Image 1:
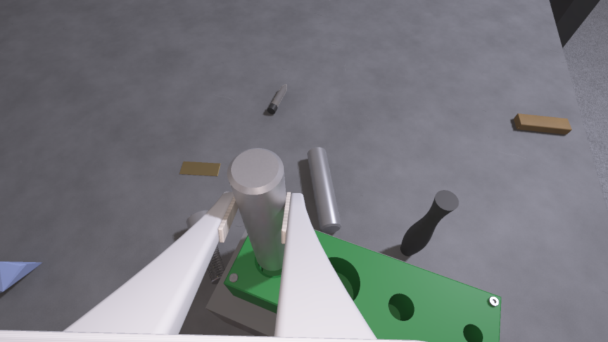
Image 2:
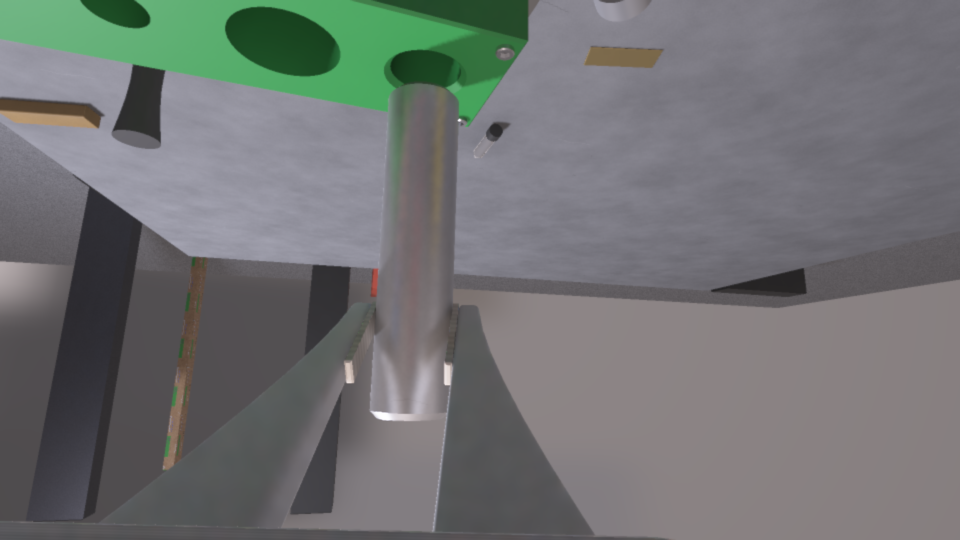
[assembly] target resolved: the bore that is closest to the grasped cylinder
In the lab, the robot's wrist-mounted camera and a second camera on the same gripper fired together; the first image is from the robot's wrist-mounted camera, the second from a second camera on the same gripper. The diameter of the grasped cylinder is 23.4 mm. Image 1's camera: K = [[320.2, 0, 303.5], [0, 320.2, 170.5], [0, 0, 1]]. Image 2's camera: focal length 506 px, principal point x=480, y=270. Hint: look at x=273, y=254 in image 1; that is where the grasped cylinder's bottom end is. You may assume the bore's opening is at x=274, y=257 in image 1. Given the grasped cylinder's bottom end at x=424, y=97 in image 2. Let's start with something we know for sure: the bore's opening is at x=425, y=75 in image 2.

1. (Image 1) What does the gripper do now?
It's lined up and straight, so push it straight in.
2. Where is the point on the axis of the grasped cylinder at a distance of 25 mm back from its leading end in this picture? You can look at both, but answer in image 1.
x=270, y=240
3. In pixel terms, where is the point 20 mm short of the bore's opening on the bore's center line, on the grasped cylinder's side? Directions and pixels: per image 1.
x=272, y=248
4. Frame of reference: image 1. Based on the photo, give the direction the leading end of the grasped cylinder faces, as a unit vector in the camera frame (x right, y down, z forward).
[-0.01, 0.56, 0.83]
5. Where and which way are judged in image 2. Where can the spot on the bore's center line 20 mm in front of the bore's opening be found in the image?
x=423, y=130
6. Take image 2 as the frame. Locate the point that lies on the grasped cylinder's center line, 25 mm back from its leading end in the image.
x=421, y=167
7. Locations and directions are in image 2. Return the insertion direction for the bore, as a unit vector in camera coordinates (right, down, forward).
[0.02, -0.98, 0.21]
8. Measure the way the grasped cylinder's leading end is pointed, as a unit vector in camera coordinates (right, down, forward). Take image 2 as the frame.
[0.02, -0.98, 0.19]
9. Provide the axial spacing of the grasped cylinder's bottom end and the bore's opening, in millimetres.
8.2
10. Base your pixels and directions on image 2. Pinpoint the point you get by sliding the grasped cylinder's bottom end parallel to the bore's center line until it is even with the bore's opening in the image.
x=425, y=75
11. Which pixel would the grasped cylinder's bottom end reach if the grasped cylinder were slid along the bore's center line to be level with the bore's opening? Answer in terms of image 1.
x=274, y=258
